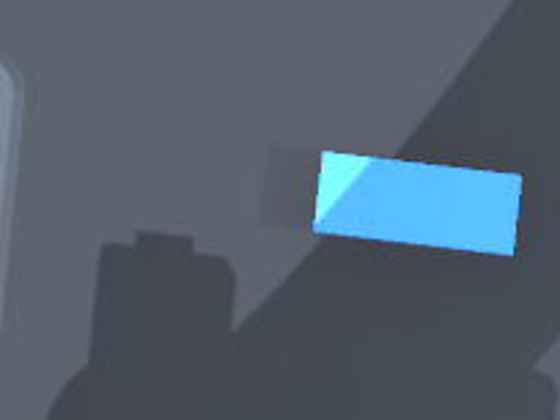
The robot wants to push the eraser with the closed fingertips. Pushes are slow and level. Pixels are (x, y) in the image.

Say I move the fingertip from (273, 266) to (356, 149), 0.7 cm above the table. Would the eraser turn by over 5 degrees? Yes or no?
Yes
